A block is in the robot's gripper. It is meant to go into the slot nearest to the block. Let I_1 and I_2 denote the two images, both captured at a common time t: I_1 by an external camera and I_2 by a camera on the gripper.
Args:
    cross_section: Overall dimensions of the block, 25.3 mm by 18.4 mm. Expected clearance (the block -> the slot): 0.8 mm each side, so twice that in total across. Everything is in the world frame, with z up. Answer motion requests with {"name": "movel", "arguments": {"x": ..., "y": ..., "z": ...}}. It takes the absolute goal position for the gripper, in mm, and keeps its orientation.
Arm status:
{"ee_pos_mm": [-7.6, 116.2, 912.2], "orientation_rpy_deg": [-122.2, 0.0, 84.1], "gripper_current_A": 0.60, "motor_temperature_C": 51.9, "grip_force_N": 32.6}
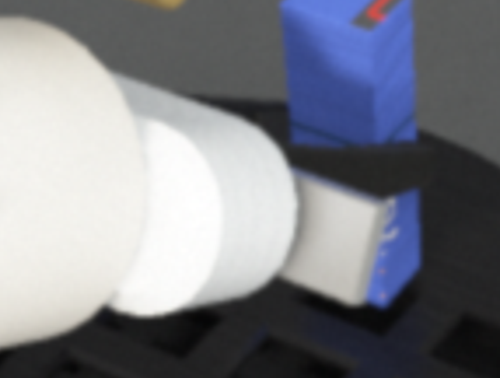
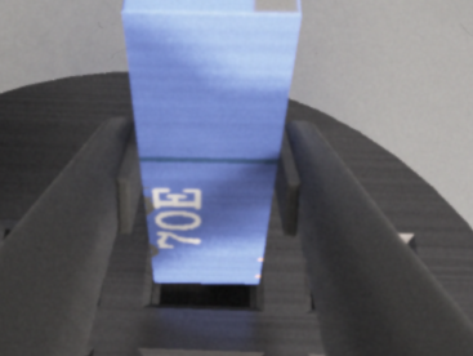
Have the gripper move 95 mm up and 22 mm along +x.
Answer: {"name": "movel", "arguments": {"x": 14.4, "y": 116.2, "z": 1007.2}}
